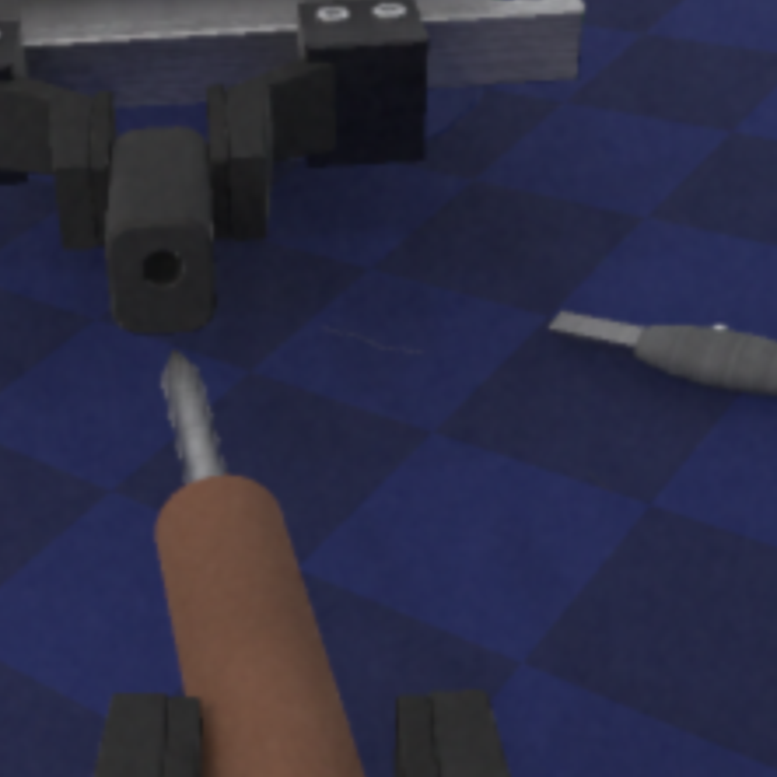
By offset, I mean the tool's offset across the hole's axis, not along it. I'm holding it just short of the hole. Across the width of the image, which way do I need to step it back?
To the left.
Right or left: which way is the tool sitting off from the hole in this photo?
right
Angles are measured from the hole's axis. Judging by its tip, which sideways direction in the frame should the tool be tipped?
Right
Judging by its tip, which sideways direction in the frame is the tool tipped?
Left
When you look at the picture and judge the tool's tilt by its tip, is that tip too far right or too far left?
The tip is too far left.
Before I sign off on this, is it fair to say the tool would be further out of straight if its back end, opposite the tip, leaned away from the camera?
No
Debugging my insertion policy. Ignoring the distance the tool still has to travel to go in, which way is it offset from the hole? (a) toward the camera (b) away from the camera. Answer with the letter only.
b
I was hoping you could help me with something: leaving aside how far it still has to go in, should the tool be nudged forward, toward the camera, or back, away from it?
forward
